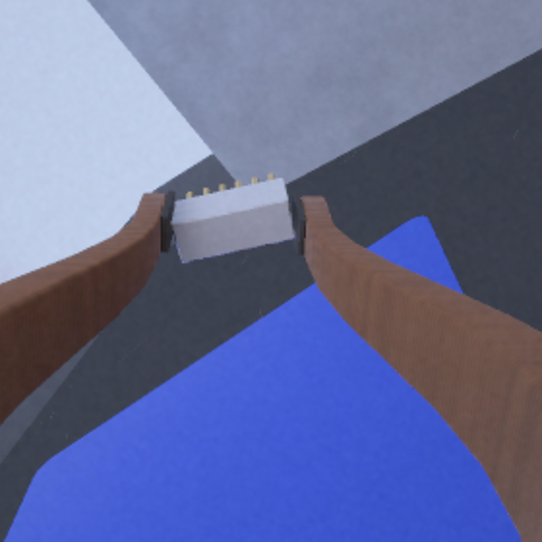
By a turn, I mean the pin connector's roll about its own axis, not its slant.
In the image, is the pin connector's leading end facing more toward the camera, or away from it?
away
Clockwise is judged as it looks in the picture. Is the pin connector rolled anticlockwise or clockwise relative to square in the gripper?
anticlockwise
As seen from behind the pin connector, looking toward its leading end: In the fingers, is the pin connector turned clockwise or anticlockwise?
anticlockwise
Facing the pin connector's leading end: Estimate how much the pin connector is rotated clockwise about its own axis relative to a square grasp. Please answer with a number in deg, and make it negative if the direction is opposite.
14
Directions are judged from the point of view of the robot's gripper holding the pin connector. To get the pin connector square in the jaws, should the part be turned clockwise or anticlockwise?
clockwise
